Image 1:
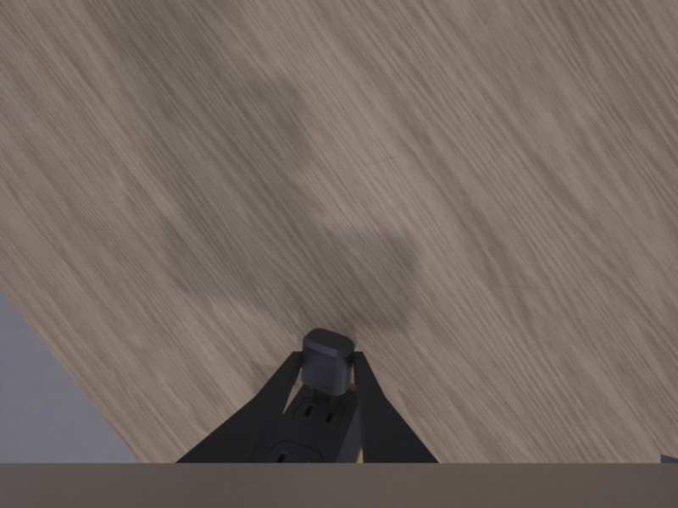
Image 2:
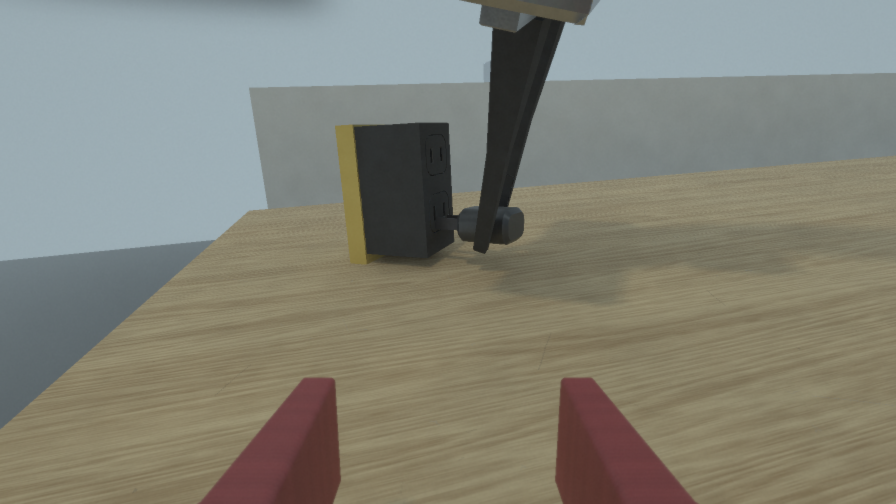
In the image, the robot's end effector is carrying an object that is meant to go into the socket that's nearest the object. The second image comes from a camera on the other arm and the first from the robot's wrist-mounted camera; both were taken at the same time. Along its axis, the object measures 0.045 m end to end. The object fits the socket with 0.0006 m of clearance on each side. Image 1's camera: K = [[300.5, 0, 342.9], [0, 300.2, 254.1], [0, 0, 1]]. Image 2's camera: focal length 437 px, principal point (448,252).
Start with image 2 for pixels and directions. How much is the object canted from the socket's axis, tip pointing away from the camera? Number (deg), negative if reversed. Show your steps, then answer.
Tip at (441,221)
30 mm back along its center line: (489,224)
If it were straight, that would be at (492,223)
The difference has a component of 1.8 px towards the camera
At about 0.58 px/mm, that's 1.8 / 0.58 = 3.1 mm
Its back end leans asin(3.1 / 30) = 6° that way, so its tip points away from the camera
=> 6
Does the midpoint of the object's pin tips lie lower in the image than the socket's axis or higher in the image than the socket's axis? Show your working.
Tip at (441,221), socket at (439,211)
Gap along the axis ≈ 0.9 mm
Pushed straight in, it lands at (440,221)
Its miss has a component of 10.2 px down in the image
Scale that way ≈ 1.77 px/mm
Offset = 10.2 / 1.77 = 5.8 mm
=> lower
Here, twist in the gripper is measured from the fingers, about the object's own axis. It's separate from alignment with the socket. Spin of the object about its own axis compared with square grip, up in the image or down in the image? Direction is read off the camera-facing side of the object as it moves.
up
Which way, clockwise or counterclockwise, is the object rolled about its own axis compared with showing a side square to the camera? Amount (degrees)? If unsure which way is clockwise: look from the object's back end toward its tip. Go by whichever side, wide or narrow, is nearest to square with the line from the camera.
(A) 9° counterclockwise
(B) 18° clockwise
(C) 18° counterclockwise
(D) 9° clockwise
A
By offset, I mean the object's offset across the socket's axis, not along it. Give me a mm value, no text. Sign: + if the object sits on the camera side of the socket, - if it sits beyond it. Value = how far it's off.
-1.1
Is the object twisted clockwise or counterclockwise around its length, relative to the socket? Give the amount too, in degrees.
clockwise, 4°
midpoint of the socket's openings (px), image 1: (319,413)
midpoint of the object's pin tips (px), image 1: (323,404)
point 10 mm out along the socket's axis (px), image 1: (318,398)
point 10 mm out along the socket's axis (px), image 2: (456,211)
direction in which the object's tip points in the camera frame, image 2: [-0.87, -0.08, 0.49]
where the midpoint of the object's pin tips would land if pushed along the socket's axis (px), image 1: (323,405)
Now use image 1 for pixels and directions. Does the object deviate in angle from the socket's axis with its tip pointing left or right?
left
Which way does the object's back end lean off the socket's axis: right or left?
right
